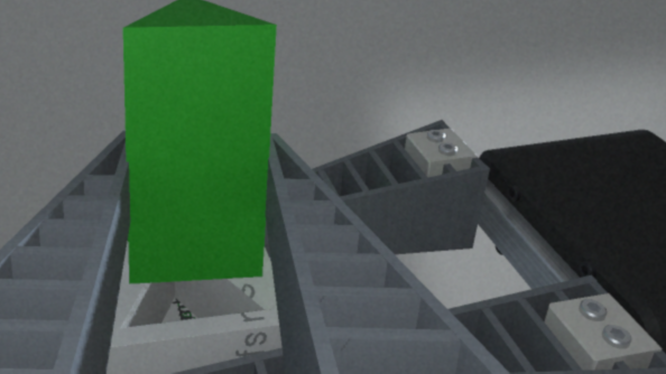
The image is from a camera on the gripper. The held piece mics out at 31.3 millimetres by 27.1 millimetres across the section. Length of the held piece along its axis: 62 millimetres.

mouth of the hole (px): [189, 285]
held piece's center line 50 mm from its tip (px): [194, 65]
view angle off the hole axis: 45.2°
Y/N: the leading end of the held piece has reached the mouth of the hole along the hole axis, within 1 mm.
no
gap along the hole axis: 12.7 mm
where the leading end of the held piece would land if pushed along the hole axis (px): [190, 295]
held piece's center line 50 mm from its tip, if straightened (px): [199, 77]
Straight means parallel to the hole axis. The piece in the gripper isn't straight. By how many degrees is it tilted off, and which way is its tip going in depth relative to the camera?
7.2°, tip toward the camera
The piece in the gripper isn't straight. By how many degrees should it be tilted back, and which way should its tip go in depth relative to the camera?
7.2°, tip away from the camera
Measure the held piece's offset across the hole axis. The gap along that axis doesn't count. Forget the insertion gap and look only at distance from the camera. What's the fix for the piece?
Move it away from the camera.
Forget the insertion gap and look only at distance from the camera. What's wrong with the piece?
Too close to the camera.
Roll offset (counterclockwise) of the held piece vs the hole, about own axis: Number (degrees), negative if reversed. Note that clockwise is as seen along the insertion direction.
-5.2
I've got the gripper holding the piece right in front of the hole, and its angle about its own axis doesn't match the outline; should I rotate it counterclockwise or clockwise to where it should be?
Rotate it 5.2° counterclockwise.
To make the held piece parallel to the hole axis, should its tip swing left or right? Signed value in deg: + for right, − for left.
-1.2
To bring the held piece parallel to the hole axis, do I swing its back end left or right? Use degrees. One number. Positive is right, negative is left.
1.2
